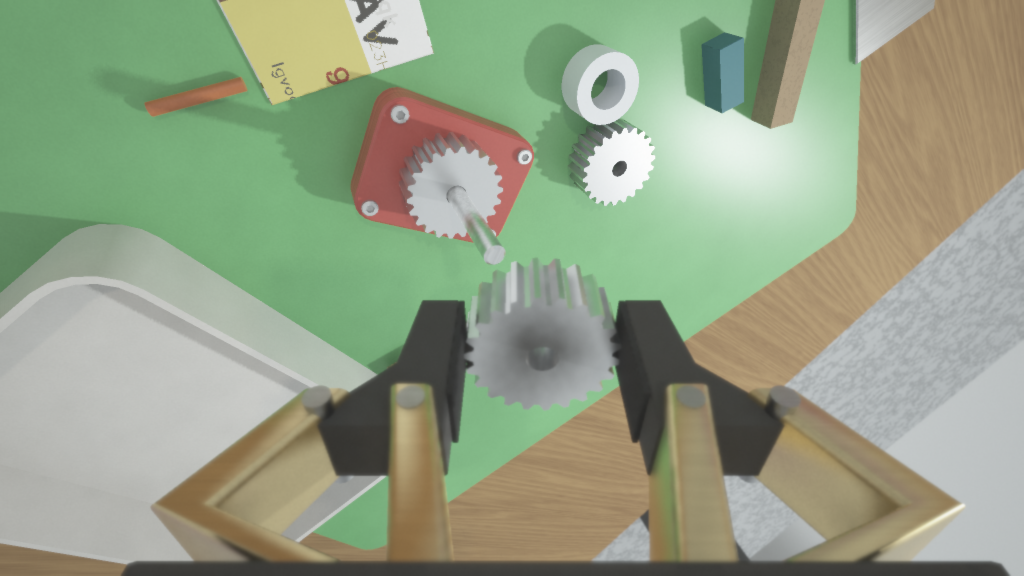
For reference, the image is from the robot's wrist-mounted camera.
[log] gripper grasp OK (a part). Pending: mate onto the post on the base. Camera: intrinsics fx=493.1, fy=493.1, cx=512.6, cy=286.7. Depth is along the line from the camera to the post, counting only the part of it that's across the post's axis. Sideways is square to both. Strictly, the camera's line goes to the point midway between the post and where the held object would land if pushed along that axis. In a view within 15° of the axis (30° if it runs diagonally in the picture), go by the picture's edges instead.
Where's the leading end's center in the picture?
(539, 316)
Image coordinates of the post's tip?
(495, 256)
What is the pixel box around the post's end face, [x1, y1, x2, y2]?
[487, 249, 504, 264]
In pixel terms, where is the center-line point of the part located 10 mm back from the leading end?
(541, 346)
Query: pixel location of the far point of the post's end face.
(499, 262)
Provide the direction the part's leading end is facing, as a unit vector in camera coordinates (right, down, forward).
[0.00, -0.60, 0.80]
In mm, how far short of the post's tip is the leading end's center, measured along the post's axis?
27.9 mm
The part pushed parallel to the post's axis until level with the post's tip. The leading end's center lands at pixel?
(498, 253)
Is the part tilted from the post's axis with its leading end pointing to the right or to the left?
Right
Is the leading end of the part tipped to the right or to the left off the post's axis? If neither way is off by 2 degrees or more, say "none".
Right
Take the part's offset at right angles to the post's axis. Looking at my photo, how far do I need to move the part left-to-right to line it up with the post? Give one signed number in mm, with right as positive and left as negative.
-1.1 mm
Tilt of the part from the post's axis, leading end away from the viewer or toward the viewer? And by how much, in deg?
Away, 11 degrees
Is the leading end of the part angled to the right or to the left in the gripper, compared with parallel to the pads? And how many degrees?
0 degrees
